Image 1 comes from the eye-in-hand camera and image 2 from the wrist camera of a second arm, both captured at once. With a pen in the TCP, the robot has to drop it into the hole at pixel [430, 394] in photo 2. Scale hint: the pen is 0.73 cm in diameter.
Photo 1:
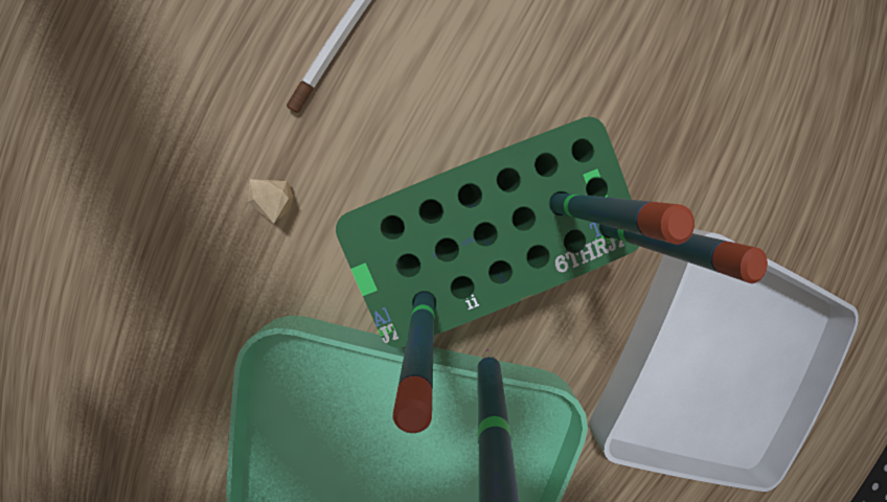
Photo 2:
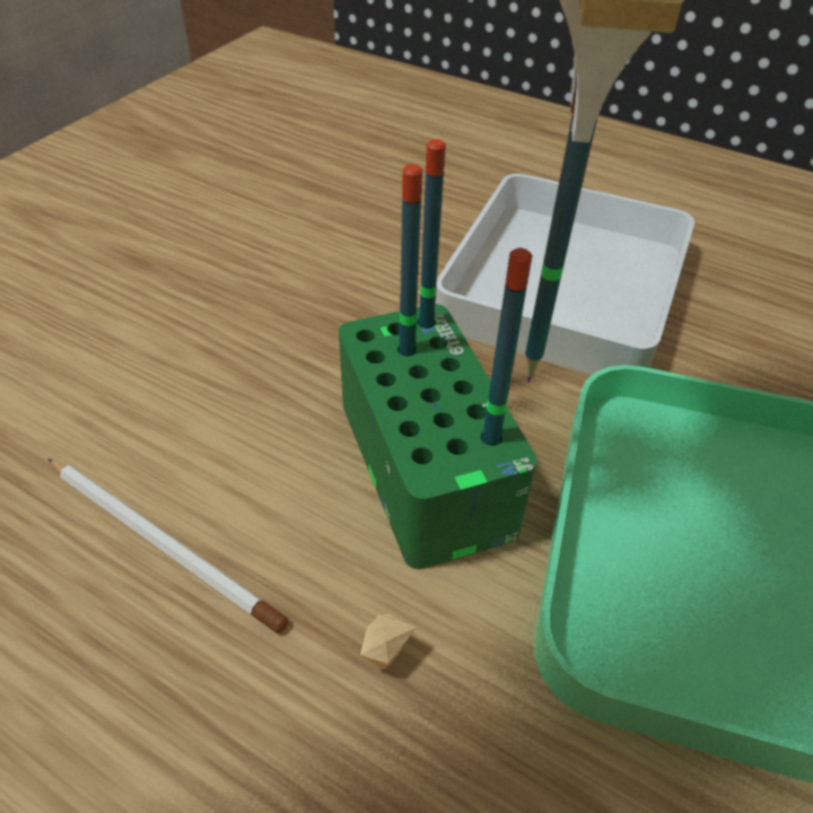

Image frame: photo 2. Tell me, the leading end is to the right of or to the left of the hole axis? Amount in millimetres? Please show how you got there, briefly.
Leading end at [528, 382], hole at [430, 394]
Gap along the axis ≈ 9.6 mm
Pushed straight in, it lands at [525, 398]
Its miss has a component of 94.0 px right
Scale that way ≈ 2.44 px/mm
Offset = 94.0 / 2.44 = 38.5 mm
So: Right, 38.5 mm
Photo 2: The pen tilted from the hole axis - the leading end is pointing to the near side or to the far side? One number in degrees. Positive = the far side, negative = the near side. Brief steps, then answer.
Leading end at [528, 382]
50 mm back along its center line: [548, 289]
If it were straight, that would be at [548, 282]
The difference has a component of 6.3 px to the near side
At about 1.74 px/mm, that's 6.3 / 1.74 = 3.6 mm
Its tail end leans asin(3.6 / 50) = 4° that way, so its leading end points to the far side
So: 4
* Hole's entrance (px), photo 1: [485, 234]
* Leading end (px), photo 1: [487, 349]
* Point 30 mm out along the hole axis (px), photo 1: [496, 245]
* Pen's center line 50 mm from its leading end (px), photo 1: [492, 416]
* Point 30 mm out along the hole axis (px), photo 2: [434, 340]
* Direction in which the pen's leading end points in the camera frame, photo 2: [0.00, 0.63, 0.78]
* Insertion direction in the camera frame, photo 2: [-0.01, 0.69, 0.73]
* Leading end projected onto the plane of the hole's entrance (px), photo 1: [484, 341]
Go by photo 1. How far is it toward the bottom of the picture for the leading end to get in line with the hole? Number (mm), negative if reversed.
-38.8
